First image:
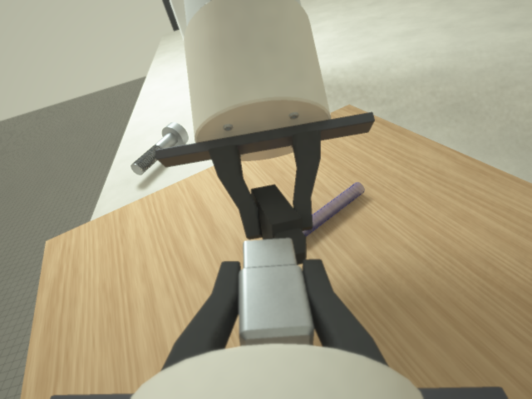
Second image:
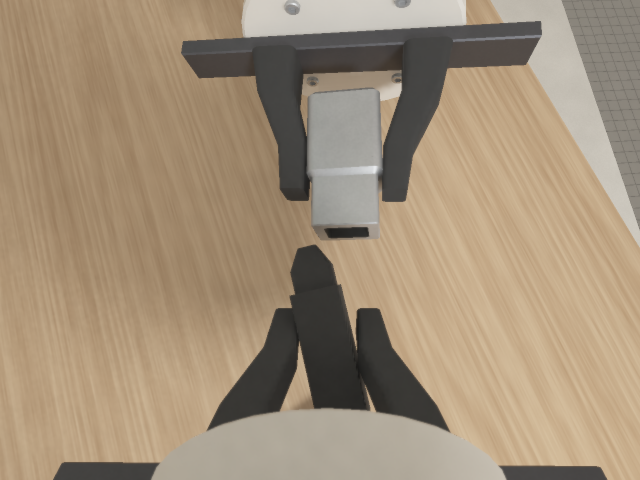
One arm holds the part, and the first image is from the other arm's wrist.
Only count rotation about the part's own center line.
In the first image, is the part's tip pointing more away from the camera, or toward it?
Toward
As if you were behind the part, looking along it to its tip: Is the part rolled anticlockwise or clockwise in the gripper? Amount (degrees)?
Anticlockwise, 5 degrees
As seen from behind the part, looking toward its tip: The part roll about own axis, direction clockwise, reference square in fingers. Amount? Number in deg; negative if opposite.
-5
